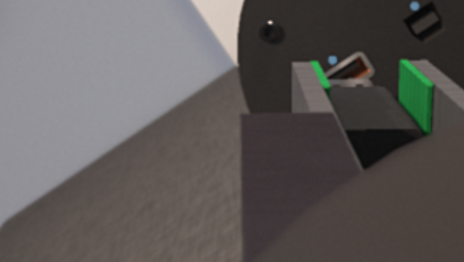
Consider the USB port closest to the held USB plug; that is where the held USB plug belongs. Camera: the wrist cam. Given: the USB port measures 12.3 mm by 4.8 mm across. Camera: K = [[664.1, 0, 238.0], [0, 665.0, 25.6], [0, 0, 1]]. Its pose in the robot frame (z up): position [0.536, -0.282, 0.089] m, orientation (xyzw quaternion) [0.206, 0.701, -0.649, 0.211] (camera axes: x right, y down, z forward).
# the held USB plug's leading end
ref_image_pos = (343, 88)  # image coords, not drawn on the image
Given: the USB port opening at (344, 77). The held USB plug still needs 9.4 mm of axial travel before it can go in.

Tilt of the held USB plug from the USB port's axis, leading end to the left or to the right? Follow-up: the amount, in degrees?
3° left
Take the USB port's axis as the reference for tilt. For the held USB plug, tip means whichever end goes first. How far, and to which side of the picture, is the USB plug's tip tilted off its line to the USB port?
3° to the left
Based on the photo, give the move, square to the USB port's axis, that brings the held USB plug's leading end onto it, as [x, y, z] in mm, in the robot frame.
[-1.5, 0.1, 0.0]
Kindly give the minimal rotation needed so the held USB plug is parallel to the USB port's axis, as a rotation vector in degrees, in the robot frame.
[5, 0, 0]
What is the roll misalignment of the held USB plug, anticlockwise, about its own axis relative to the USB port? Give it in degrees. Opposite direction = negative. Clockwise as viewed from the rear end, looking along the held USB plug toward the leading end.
-34
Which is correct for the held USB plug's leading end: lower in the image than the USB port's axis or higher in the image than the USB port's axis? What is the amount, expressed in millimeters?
1 mm lower
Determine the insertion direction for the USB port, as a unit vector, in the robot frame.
[-0.07, -1.00, 0.00]
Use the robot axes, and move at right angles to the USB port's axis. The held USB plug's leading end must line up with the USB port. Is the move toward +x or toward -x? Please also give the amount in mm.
2 mm -x
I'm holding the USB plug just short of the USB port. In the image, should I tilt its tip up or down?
Down
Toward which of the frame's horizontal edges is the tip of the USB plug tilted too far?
Toward the top edge
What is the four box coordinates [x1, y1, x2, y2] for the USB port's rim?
[318, 55, 370, 98]
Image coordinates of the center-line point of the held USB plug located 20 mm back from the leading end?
(359, 115)
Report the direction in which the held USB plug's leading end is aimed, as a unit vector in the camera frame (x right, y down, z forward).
[-0.01, -0.18, 0.98]
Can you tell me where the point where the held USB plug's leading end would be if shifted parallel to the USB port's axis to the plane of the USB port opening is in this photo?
(339, 80)
